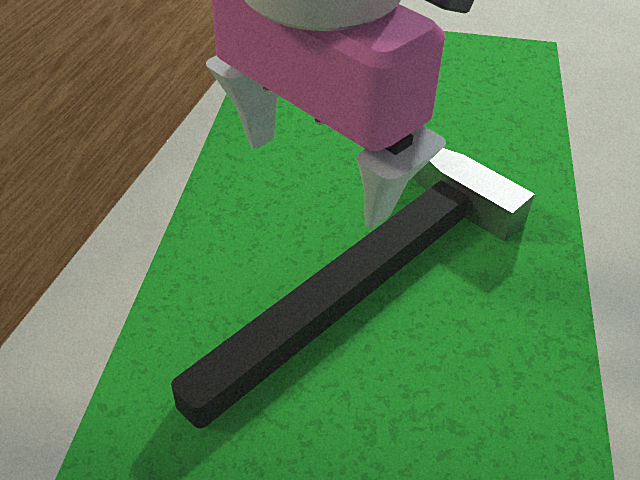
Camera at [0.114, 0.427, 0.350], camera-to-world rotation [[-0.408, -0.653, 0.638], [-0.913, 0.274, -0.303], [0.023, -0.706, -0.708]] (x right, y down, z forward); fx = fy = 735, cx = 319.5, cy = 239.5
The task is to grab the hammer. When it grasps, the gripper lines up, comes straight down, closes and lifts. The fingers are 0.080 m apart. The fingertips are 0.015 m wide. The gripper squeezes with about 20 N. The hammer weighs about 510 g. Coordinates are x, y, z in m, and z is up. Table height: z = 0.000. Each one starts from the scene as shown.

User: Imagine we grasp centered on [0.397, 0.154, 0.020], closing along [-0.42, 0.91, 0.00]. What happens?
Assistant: It's held firmly, and lifts cleanly.

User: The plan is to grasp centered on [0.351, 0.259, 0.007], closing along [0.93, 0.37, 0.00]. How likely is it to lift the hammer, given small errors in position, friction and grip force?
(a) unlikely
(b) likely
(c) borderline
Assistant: a

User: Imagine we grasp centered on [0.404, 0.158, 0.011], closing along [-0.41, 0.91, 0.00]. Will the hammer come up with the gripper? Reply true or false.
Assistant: true

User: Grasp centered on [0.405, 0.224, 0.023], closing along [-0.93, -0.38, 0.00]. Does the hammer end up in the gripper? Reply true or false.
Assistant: false

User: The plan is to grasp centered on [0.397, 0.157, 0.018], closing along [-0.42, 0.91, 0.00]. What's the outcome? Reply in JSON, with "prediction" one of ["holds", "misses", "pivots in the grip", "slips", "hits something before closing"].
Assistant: {"prediction": "holds"}
